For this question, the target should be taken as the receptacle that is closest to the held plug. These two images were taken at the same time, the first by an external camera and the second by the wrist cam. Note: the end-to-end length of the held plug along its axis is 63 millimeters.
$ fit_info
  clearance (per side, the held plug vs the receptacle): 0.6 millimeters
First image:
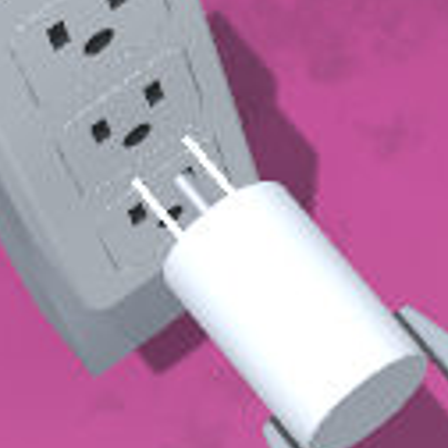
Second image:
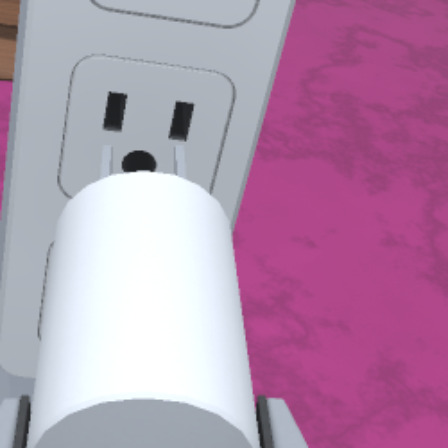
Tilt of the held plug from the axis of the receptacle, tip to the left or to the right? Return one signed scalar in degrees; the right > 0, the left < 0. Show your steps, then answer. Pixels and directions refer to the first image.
Tip at (170, 169)
50 mm back along its center line: (325, 355)
If it were straight, that would be at (325, 355)
The difference has a component of 0.0 px to the right
At about 5.3 px/mm, that's 0.0 / 5.3 = 0.0 mm
Its rear end leans asin(0.0 / 50) = 0° that way
Final answer: 0
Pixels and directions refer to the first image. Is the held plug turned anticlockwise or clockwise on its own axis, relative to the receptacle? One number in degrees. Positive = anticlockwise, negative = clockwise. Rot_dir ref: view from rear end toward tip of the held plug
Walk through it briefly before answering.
Across its tip, its midline runs from (142, 193) to (198, 146)
Matched to the receptacle, that would run from (141, 191) to (199, 148)
So it's rolled about 9° anticlockwise
Final answer: 9
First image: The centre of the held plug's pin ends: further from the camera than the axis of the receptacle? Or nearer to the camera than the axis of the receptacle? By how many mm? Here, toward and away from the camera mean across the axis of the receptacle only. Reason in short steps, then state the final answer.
The first image: tip at (170, 169), receptacle at (131, 123)
The second image: tip at (143, 182), receptacle at (143, 139)
Let g be the gap along the axis, d the offset away from the first image's camera, and s the offset to the right in the first image
s ≈ -0.1 mm
In the first image it looks 11.7 mm out along the axis: 0.9 g + 0.43 d = 11.7
In the second image it looks 7.8 mm out along the axis: 0.52 g + 0.85 d + 0.02 s = 7.8
Solving: g = 12.2 mm, d = 1.7 mm
Final answer: Further, 1.7 mm
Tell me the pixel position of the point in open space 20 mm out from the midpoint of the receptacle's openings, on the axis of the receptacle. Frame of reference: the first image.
(192, 195)
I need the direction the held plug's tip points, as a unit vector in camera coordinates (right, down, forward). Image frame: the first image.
[-0.63, -0.71, 0.31]
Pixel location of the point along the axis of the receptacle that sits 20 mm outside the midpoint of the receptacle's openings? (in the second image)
(143, 200)
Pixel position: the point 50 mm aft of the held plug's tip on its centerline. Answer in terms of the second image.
(143, 393)
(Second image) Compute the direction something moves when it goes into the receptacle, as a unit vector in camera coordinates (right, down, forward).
[0.00, -0.54, 0.84]
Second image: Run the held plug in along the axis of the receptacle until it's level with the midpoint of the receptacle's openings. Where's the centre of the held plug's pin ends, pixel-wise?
(143, 146)
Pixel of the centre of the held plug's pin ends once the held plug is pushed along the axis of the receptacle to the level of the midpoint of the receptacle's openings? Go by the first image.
(133, 126)
